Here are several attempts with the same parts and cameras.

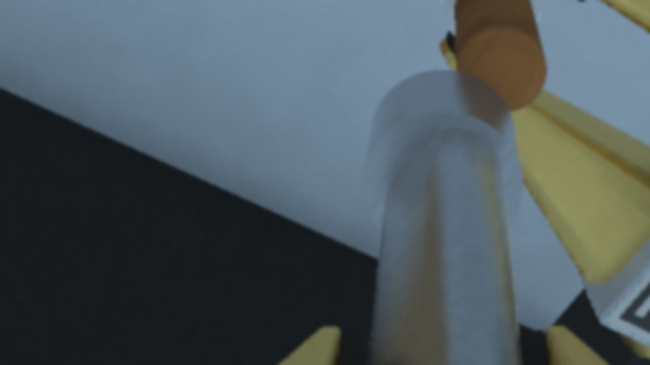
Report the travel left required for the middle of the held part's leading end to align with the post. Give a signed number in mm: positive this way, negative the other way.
-8.5

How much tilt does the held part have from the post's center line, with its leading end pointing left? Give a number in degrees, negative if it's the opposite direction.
0.0

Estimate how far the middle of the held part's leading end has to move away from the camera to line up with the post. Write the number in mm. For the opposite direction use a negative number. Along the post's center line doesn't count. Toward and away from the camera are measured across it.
-8.1

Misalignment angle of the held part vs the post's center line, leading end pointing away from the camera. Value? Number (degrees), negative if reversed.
0.0

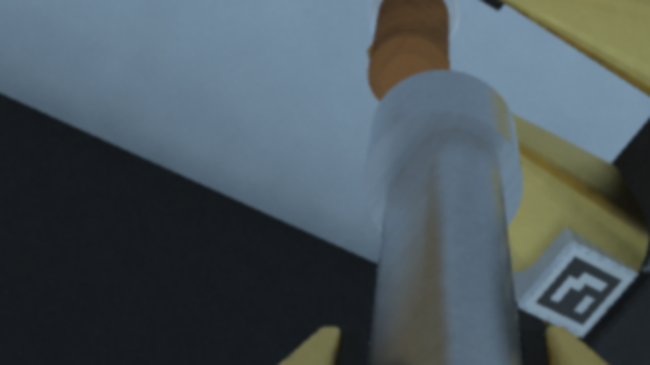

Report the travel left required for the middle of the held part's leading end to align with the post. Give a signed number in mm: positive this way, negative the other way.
5.2

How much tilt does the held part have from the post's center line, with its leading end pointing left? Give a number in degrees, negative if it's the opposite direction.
0.0

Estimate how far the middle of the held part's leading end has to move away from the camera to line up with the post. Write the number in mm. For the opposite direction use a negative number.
-2.3

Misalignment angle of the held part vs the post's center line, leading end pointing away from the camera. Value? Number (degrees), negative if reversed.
0.0

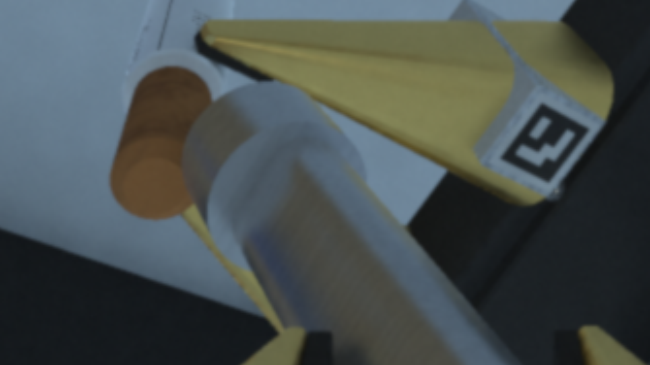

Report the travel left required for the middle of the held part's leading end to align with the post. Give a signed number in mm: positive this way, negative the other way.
12.6

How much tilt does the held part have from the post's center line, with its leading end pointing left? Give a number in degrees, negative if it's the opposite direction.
16.5

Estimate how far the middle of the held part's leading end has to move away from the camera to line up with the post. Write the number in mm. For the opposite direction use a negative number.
7.6

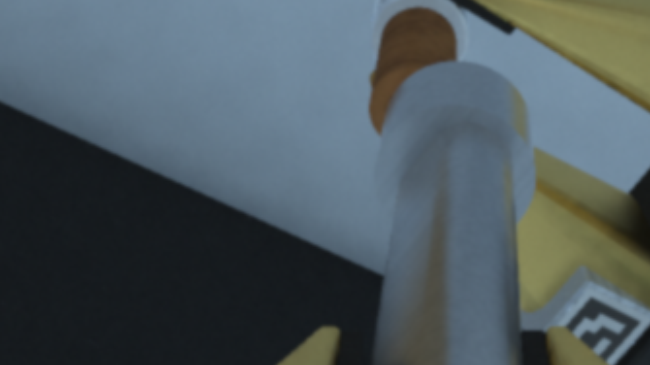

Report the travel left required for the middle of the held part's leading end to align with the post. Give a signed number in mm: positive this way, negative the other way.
6.1

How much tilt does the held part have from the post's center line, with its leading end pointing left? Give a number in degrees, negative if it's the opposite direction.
-1.8

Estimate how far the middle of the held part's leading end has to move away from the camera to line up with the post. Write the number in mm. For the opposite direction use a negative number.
-1.2

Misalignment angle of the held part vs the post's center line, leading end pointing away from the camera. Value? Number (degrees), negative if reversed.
-1.8

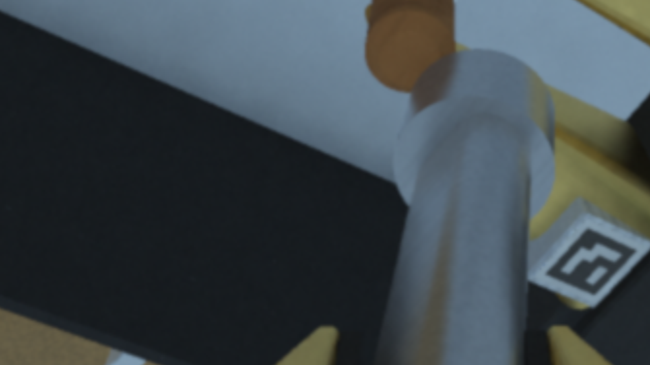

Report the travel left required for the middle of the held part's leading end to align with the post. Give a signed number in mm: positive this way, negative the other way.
9.5

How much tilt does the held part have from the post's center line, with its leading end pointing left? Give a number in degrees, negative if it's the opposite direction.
-5.7

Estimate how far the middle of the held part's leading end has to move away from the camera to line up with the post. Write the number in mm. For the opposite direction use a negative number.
-7.8

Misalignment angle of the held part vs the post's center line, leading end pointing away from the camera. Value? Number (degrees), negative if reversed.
1.3

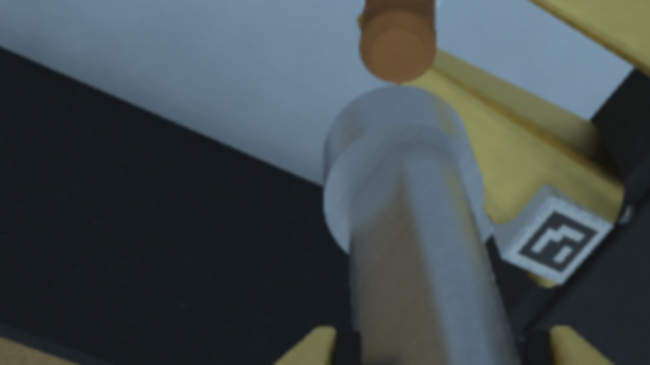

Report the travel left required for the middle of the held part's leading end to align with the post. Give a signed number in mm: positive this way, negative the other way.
0.6

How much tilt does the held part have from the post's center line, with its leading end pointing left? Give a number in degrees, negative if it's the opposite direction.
5.1

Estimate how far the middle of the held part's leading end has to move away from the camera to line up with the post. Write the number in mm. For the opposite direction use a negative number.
-3.4

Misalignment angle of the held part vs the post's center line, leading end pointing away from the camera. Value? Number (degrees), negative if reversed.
6.3

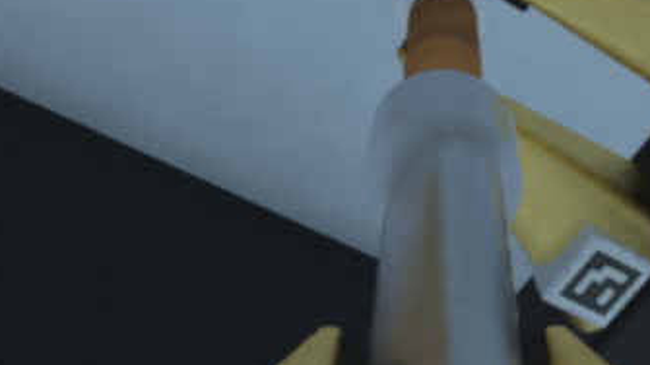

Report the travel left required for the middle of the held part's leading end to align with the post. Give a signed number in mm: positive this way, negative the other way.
0.0

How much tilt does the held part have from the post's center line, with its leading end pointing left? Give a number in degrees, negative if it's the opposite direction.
0.0

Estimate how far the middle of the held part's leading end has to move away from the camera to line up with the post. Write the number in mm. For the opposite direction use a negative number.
0.0

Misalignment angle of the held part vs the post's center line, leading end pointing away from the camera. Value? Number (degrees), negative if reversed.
0.0

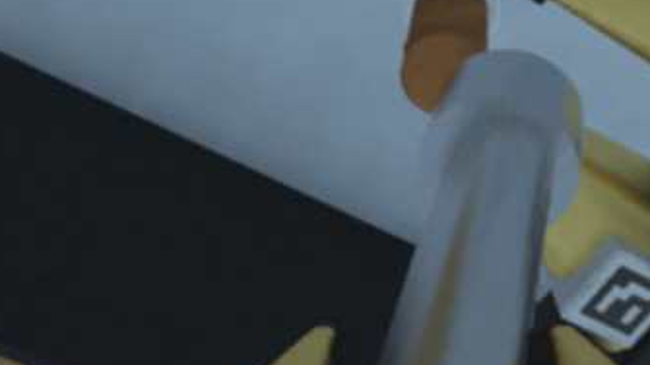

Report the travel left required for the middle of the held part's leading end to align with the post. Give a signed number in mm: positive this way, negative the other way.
9.3

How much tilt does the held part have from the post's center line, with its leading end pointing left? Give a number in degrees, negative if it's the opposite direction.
-7.4

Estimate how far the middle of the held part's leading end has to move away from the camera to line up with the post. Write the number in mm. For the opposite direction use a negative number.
-2.4

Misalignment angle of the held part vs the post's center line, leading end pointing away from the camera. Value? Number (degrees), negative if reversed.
-3.4
